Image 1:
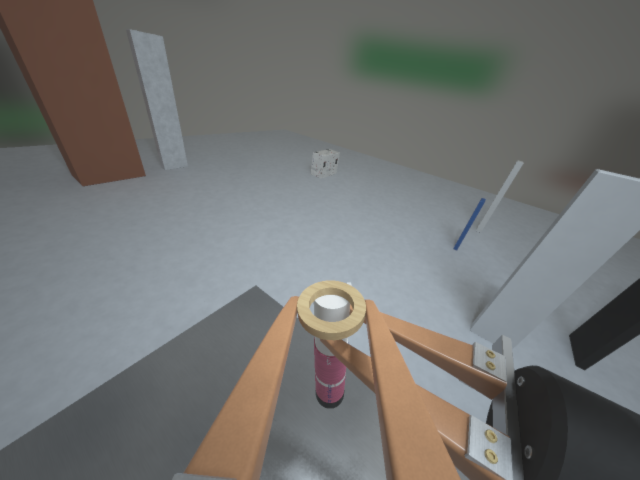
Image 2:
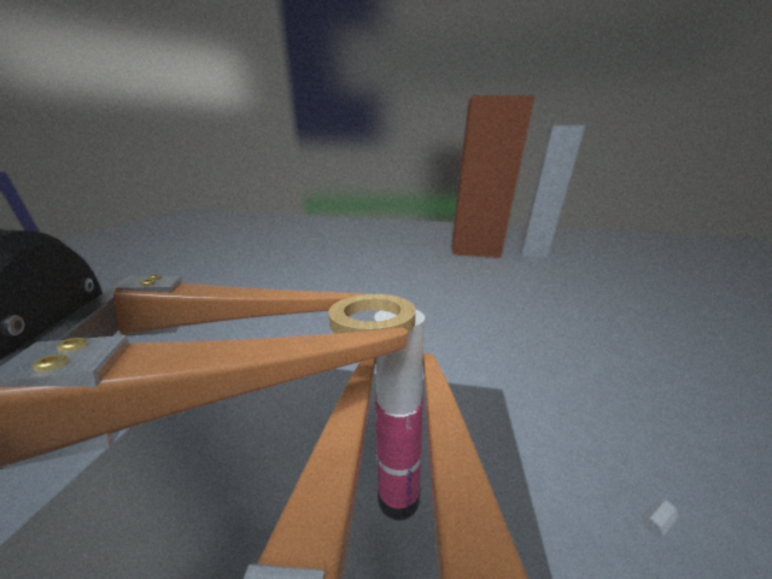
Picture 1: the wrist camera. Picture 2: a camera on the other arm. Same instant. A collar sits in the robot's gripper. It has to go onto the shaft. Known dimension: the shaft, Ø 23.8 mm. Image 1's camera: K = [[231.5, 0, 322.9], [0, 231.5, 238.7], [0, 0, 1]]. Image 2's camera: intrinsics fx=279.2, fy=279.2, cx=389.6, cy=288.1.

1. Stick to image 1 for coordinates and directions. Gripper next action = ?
Shift the collar 14 mm away from the camera. Then push it straight on.
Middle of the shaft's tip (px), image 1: (332, 294)
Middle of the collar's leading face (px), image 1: (331, 310)
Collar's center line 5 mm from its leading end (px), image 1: (331, 304)
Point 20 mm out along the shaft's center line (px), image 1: (332, 269)
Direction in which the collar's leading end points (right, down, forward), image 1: [0.00, 0.85, 0.52]
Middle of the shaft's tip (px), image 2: (399, 316)
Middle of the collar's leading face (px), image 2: (372, 321)
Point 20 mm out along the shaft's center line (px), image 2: (399, 276)
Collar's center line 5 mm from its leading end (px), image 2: (372, 311)
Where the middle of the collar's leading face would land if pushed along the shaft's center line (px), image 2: (372, 321)
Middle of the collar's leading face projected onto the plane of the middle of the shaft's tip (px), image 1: (331, 311)
